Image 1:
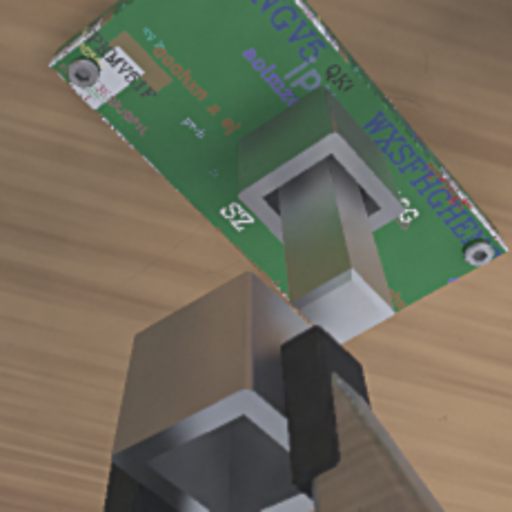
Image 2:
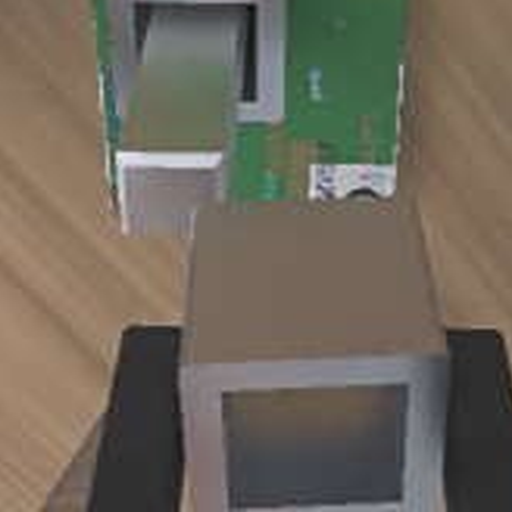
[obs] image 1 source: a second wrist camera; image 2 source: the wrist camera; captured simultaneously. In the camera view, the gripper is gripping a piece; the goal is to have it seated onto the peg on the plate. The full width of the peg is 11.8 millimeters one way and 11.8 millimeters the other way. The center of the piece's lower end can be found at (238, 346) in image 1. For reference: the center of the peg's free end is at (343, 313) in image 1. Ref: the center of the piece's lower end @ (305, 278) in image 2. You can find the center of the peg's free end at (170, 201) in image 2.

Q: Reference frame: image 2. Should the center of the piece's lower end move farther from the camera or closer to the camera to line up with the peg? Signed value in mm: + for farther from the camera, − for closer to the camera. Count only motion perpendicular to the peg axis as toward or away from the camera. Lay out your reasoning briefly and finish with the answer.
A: Image 2: leading end at (305, 278), peg at (170, 201)
Image 1: leading end at (238, 346), peg at (343, 313)
Let g be the gap along the axis, d the offset away from image 2's camera, and s the offset to the right in image 2
s ≈ 15.5 mm
In image 2 it looks 5.4 mm out along the axis: 0.75 g + 0.66 d - 0.06 s = 5.4
In image 1 it looks 2.4 mm out along the axis: 0.77 g - 0.59 d + 0.25 s = 2.4
Solving: g = 2.9 mm, d = 6.3 mm
=> -6.3

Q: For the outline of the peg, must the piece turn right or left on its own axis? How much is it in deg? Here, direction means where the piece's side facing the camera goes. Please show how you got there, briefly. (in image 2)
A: Across its leading end, its midline runs from (197, 282) to (413, 273)
Matched to the peg, that would run from (197, 281) to (413, 275)
So it's rolled about 1° left
=> 1 degree right

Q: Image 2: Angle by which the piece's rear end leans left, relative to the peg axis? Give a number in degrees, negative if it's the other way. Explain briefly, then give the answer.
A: Leading end at (305, 278)
10 mm back along its center line: (311, 370)
If it were straight, that would be at (305, 370)
The difference has a component of 5.2 px right
At about 10.15 px/mm, that's 5.2 / 10.15 = 0.5 mm
Its rear end leans asin(0.5 / 10) = 3° that way, so its leading end points left
=> -3
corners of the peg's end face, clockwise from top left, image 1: (299, 309), (351, 279), (388, 317), (336, 346)
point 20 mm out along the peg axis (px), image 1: (371, 453)
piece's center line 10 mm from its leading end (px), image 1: (237, 415)
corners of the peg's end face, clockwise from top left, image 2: (122, 166), (214, 167), (216, 235), (128, 234)
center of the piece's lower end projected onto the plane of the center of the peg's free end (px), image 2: (305, 254)
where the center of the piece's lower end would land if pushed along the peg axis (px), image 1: (238, 329)

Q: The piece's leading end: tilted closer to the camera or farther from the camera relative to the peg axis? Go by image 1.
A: closer
